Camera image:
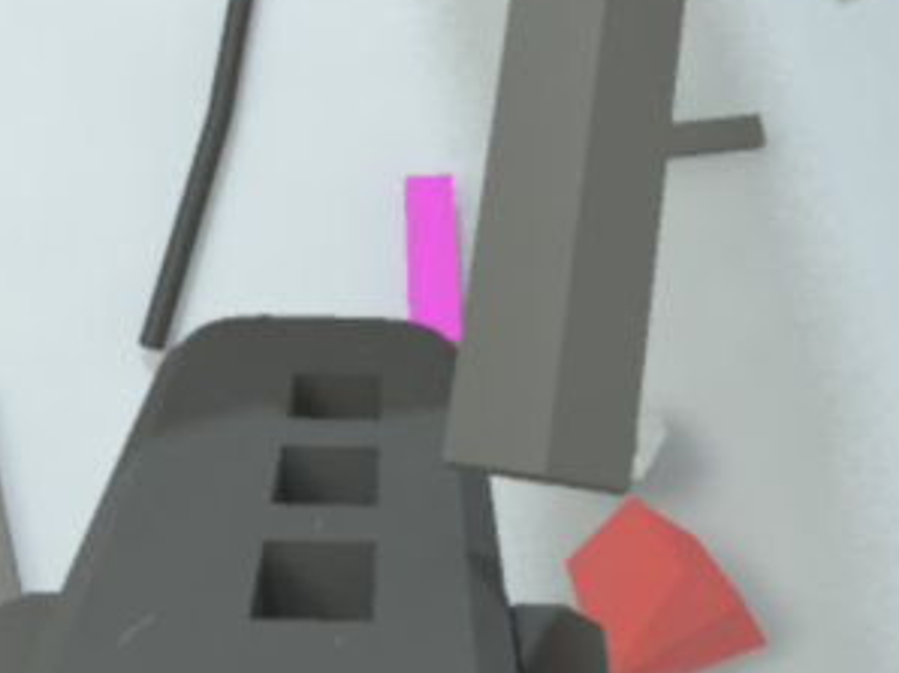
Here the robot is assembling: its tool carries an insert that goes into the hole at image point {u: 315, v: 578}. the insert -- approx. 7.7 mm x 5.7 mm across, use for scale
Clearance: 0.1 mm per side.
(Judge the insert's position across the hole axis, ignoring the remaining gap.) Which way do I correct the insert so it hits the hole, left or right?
left

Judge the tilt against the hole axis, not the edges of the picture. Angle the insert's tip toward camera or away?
away

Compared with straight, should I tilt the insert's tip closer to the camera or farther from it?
Farther from the camera.

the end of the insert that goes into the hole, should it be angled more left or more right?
right

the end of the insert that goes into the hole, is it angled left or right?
left
